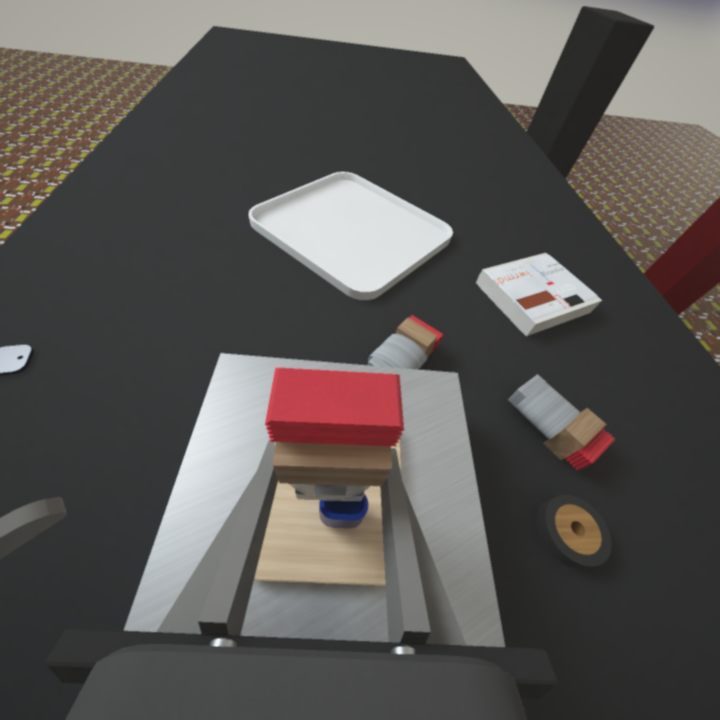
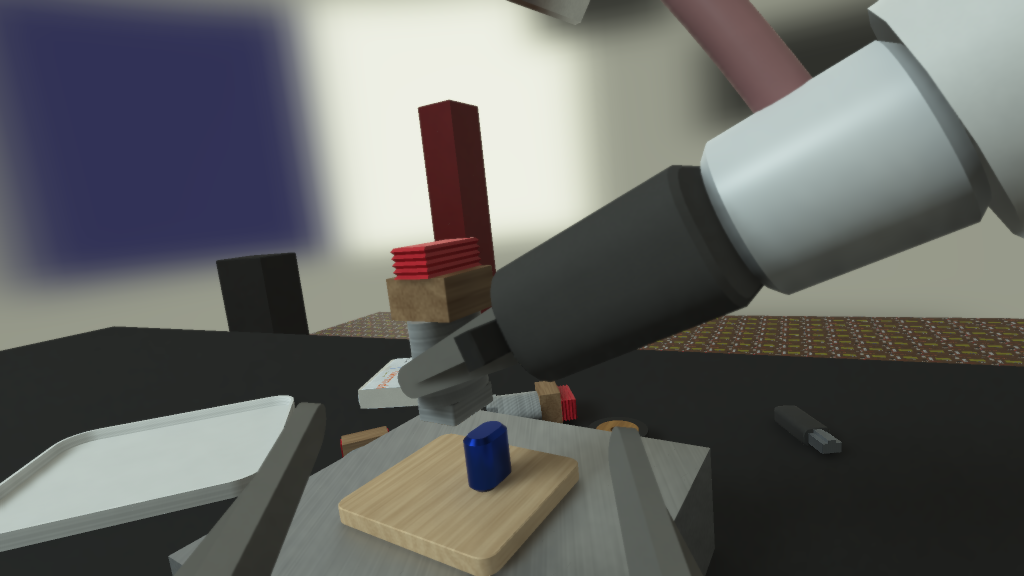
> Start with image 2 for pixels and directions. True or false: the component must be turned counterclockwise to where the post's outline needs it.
False
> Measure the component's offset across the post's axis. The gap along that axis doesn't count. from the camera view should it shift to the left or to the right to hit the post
to the right
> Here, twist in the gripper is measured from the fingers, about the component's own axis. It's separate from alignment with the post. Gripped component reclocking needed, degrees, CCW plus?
-2°
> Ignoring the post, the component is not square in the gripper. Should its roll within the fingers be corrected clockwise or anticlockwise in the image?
Clockwise
